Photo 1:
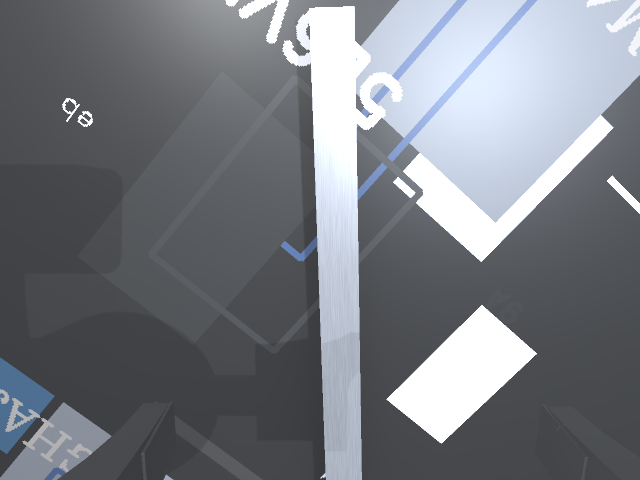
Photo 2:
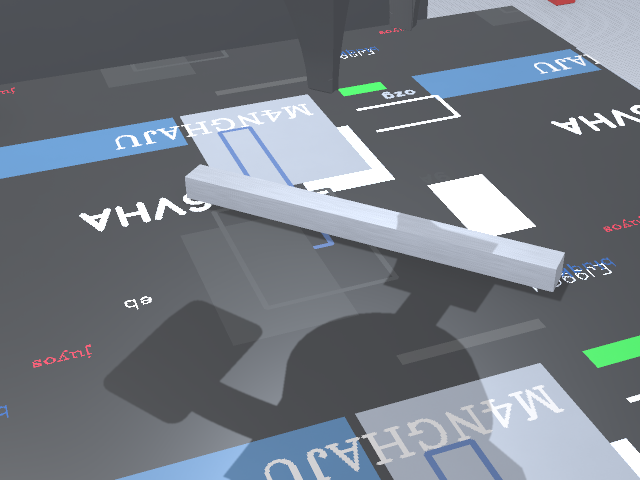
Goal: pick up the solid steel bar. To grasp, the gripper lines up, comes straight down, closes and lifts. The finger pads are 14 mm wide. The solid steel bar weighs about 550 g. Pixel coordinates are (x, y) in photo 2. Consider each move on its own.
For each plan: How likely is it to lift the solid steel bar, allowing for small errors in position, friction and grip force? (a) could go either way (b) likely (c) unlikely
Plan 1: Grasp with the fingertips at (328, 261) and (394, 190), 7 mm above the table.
b
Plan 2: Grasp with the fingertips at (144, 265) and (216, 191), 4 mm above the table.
c
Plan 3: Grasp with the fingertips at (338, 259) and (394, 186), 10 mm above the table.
b
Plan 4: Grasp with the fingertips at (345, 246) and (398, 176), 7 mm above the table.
b
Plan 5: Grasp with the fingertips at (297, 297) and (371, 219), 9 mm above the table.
c
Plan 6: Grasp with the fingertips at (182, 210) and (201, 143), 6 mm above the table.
c
